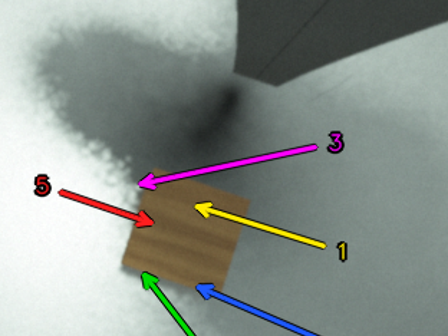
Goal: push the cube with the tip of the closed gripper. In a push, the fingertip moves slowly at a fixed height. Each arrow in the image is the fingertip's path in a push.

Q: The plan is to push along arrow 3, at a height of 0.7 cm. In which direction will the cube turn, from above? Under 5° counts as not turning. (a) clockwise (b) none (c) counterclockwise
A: c
